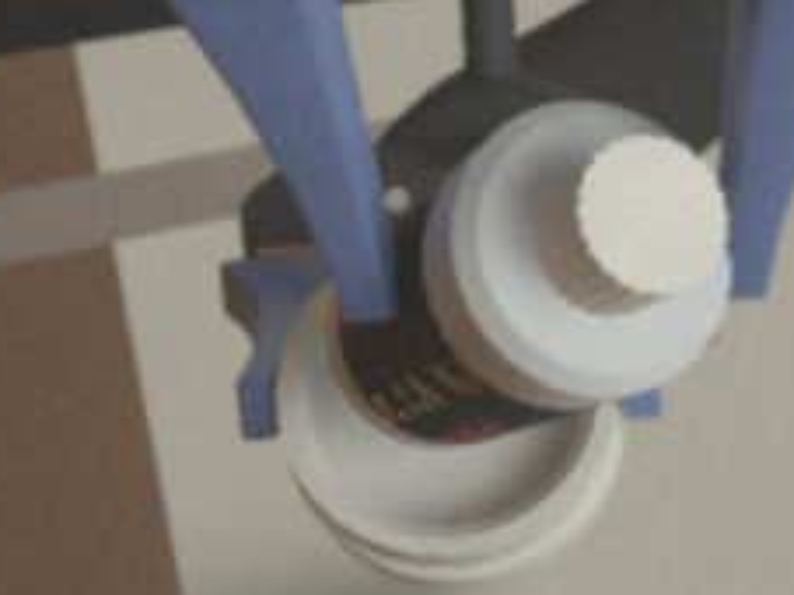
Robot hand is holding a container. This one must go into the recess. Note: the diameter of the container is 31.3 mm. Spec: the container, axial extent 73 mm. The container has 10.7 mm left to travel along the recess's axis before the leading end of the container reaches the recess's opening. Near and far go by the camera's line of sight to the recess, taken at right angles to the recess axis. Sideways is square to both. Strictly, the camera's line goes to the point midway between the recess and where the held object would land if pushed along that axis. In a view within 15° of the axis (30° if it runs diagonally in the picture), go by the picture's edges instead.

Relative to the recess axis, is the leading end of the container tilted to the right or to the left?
left
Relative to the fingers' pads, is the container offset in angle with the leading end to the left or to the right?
left
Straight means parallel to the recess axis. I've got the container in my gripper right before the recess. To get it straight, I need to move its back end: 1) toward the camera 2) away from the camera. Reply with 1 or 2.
2
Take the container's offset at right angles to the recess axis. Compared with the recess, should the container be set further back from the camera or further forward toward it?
Further forward
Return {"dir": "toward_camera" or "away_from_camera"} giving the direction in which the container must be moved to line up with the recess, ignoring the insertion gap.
{"dir": "toward_camera"}
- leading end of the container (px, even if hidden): (434, 338)
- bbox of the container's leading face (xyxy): [338, 242, 526, 435]
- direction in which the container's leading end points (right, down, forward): [-0.39, 0.20, 0.90]
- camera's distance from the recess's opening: 21.5 cm
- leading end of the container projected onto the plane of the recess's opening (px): (442, 361)
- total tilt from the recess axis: 24°
